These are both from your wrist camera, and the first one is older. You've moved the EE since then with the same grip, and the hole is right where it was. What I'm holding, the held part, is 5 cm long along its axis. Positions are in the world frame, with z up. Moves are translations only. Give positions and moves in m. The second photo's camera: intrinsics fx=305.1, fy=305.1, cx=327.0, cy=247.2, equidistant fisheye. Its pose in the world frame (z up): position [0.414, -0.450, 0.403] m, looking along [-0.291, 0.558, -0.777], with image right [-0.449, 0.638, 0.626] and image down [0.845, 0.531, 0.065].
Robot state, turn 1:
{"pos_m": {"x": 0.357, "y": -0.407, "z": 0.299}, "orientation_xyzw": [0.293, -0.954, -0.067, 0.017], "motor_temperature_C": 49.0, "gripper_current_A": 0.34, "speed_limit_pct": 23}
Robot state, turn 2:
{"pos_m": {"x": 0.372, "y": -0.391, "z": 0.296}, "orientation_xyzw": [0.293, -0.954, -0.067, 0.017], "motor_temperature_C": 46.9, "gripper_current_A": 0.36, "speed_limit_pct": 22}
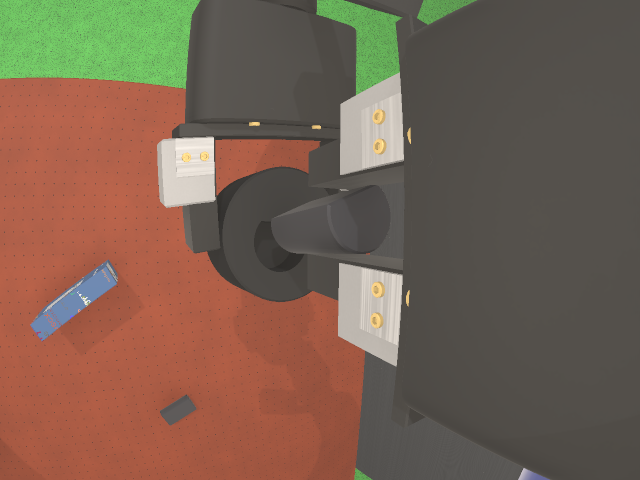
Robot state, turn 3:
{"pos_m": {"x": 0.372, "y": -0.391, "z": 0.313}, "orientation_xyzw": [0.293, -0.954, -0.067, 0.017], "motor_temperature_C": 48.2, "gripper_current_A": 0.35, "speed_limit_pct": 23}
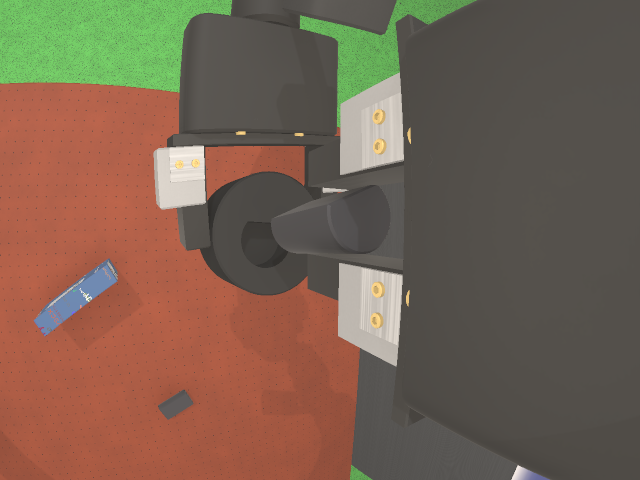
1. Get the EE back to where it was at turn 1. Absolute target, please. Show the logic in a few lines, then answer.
Now at {"x": 0.372, "y": -0.391, "z": 0.313}
Move by {"x": -0.015, "y": -0.016, "z": -0.014}
x: 0.372 - 0.015 = 0.357
y: -0.391 - 0.016 = -0.407
z: 0.313 - 0.014 = 0.299
So: {"x": 0.357, "y": -0.407, "z": 0.299}
